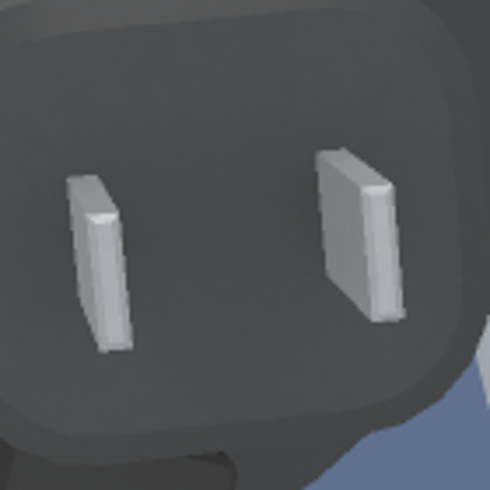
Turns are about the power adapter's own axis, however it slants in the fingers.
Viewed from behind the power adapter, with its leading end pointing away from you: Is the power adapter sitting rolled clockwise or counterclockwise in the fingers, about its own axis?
clockwise
